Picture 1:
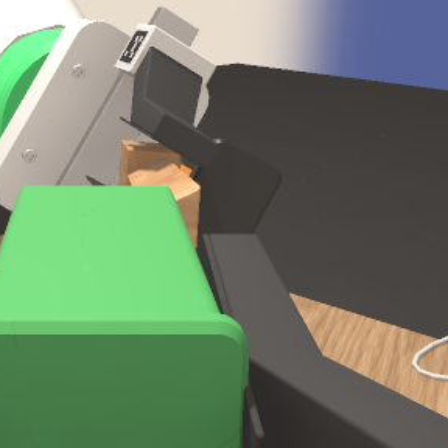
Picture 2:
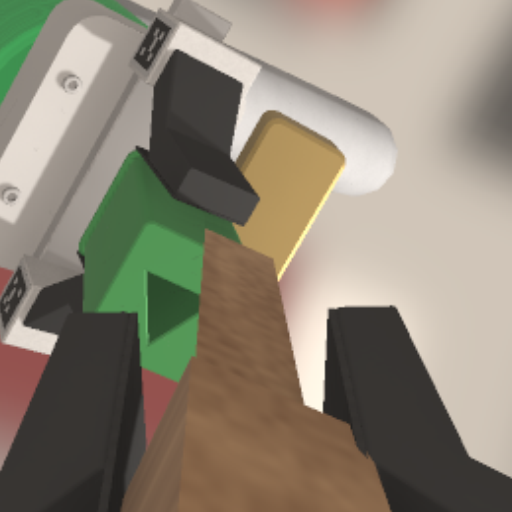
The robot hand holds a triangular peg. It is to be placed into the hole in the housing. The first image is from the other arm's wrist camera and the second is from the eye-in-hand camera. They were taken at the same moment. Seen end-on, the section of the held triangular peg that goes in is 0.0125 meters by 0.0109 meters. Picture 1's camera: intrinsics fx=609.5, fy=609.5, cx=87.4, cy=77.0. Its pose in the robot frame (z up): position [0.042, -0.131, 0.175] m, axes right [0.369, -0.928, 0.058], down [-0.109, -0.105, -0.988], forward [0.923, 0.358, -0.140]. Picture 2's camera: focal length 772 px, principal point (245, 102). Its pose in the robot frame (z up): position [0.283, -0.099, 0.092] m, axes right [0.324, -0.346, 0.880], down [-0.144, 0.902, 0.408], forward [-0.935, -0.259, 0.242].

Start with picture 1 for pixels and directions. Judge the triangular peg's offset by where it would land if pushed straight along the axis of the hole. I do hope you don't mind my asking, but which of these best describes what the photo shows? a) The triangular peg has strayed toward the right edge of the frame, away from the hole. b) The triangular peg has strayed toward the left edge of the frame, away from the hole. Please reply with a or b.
a
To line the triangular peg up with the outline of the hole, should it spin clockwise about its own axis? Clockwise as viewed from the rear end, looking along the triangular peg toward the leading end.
Yes
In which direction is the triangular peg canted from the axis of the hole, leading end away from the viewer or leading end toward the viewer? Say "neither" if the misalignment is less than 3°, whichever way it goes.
Toward
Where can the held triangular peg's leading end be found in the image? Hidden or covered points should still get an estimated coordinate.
(180, 217)
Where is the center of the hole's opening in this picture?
(95, 251)
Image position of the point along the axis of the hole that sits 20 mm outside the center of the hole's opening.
(94, 209)
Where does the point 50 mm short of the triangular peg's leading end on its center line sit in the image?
(155, 181)
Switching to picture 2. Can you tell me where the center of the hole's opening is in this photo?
(170, 306)
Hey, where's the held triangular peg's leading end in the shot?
(230, 261)
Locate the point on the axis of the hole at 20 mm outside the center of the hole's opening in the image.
(181, 362)
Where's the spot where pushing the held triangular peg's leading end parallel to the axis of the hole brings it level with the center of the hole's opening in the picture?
(217, 231)
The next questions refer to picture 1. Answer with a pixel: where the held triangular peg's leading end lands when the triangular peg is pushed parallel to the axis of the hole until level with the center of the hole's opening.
(192, 247)
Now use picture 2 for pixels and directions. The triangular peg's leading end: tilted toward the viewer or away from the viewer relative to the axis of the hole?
Away
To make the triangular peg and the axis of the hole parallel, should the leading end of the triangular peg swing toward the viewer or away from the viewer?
Toward
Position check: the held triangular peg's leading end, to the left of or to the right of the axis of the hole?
Right
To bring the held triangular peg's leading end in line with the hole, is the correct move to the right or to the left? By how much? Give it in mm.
Left, 12.3 mm
